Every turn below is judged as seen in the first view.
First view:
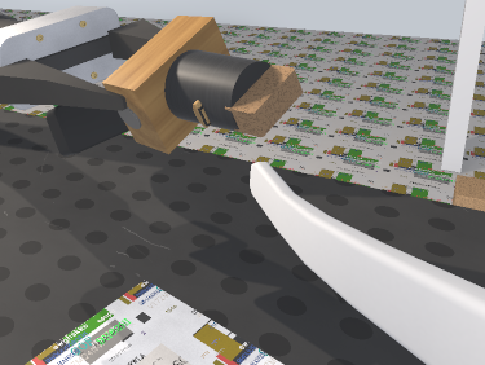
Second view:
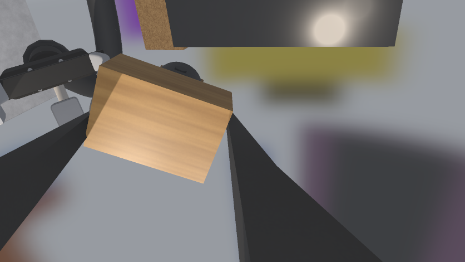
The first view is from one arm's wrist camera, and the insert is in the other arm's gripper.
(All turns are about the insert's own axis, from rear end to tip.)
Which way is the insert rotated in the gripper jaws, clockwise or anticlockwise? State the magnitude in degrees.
19° anticlockwise
